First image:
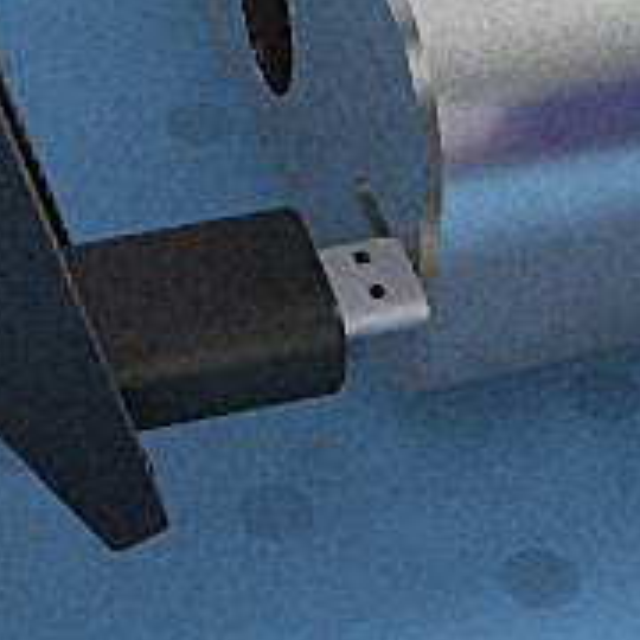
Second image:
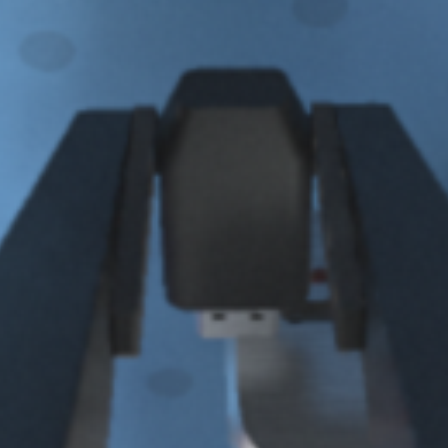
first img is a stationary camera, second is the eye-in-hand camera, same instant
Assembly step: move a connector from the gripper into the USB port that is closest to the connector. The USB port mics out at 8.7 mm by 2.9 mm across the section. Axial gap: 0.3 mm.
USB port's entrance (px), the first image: [376, 221]
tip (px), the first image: [413, 279]
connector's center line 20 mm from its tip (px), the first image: [138, 331]
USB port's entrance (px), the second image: [322, 310]
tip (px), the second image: [237, 328]
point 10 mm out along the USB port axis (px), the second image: [320, 244]
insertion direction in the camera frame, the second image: [0.03, 0.79, 0.62]
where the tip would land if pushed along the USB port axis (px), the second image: [238, 330]
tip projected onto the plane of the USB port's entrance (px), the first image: [417, 278]

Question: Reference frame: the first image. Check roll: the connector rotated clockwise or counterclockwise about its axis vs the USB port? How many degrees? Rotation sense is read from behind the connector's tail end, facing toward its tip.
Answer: 0°

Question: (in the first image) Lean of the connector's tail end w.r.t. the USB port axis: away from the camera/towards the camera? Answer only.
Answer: away

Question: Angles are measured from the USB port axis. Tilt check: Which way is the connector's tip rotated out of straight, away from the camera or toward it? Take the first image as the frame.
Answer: The tip is rotated 2° toward the camera.

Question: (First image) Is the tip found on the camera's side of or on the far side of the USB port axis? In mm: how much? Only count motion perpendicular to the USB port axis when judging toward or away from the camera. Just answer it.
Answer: camera's side, 7.5 mm

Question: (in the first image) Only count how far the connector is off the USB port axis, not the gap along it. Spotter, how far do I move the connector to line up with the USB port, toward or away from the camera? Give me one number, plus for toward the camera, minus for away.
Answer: -7.5 mm

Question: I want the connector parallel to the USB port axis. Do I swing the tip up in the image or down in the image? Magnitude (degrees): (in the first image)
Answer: up, 1°

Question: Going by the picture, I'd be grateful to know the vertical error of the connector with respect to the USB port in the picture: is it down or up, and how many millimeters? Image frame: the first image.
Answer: Down, 4.5 mm

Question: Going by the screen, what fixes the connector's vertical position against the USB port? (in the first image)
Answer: Bring it higher

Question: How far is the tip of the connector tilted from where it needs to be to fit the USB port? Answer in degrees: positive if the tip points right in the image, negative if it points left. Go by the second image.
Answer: -2°

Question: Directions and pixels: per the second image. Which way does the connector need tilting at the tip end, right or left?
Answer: Right
